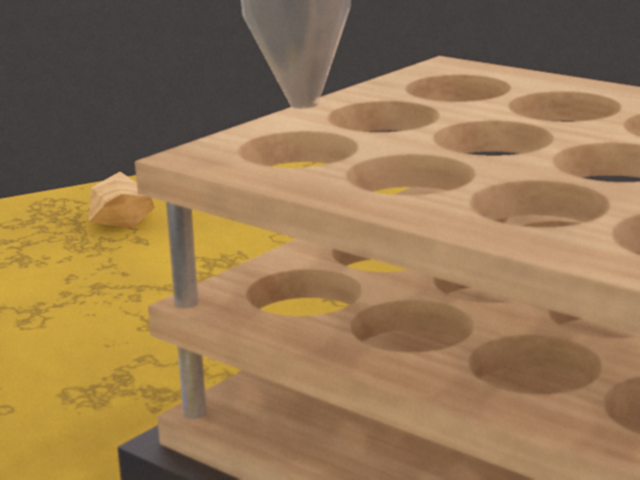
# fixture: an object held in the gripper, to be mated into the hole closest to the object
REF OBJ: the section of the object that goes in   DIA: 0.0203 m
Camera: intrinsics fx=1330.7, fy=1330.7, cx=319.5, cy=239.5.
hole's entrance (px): (298, 148)
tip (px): (304, 105)
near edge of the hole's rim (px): (298, 167)
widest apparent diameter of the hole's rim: 121 px
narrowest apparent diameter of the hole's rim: 36 px
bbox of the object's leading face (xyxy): [291, 102, 317, 108]
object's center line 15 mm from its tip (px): (298, 27)
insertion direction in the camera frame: [0.03, 0.93, 0.36]
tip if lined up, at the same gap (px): (296, 100)
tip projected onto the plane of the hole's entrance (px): (306, 154)

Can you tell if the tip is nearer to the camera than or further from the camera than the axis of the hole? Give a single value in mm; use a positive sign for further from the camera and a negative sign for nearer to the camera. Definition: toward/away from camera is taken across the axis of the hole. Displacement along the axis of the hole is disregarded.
-4

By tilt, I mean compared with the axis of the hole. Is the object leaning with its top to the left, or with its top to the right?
Top to the left

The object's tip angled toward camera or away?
toward

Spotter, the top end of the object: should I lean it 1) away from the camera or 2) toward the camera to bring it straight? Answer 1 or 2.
2
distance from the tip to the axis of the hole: 4 mm
